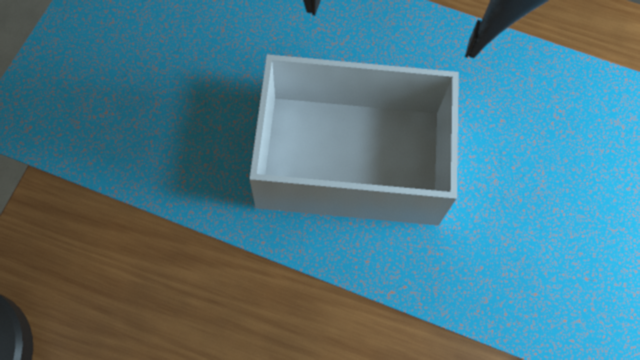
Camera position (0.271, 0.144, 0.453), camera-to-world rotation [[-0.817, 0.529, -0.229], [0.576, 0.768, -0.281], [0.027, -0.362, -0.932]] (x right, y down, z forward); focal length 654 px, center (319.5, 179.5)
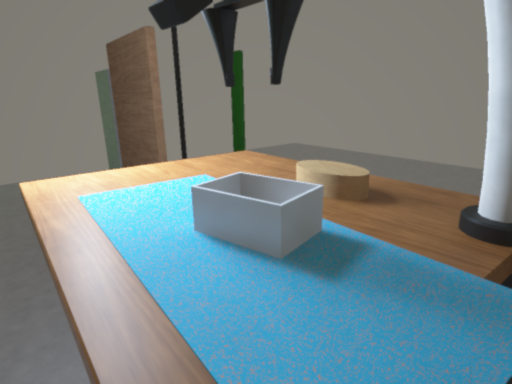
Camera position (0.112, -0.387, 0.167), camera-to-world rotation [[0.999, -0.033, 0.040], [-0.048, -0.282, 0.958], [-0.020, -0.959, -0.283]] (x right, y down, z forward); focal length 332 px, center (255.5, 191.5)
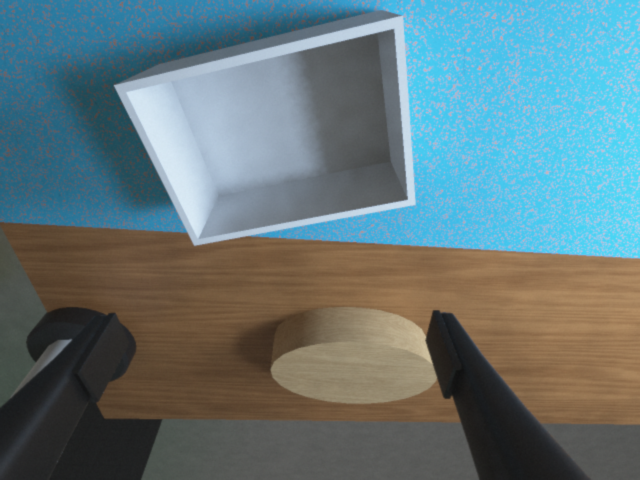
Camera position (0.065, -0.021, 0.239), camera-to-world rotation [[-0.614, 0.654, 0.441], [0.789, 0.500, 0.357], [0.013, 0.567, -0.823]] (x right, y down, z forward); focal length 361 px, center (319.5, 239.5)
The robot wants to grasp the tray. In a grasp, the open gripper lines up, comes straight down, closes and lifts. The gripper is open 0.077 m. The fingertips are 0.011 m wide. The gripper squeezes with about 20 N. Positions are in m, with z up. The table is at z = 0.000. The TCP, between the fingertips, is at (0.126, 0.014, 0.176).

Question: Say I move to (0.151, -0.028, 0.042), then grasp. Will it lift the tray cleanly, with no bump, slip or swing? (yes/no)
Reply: yes

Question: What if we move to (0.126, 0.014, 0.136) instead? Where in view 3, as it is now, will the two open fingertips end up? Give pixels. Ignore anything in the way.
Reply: (174, 238) and (398, 237)

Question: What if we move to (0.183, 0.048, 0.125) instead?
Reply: (197, 340) and (360, 339)

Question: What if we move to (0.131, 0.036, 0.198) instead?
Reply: (167, 451) and (500, 447)

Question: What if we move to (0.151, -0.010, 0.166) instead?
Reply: (23, 314) and (297, 312)

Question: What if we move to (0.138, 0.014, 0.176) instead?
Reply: (106, 353) and (393, 350)

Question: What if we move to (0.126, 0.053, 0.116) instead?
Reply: (275, 257) and (454, 256)

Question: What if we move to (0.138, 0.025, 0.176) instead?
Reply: (148, 368) and (424, 366)

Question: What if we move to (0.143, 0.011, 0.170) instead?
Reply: (100, 338) and (371, 336)
